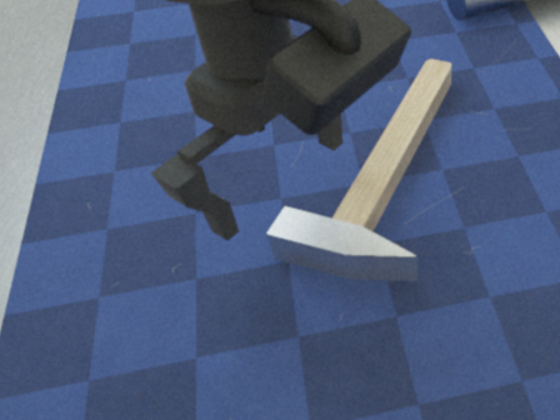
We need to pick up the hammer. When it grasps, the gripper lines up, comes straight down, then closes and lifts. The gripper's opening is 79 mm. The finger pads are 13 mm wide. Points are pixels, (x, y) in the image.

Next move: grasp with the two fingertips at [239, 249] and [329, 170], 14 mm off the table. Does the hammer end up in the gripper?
No
